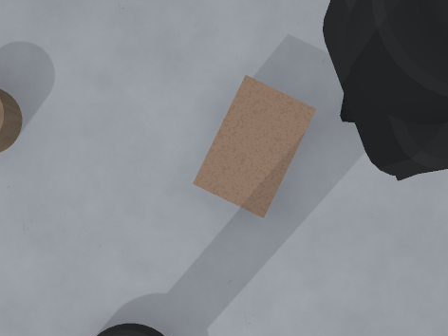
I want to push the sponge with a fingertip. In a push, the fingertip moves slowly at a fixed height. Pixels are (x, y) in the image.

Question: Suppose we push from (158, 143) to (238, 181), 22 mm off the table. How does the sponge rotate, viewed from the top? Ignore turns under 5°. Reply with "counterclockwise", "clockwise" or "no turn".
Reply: counterclockwise
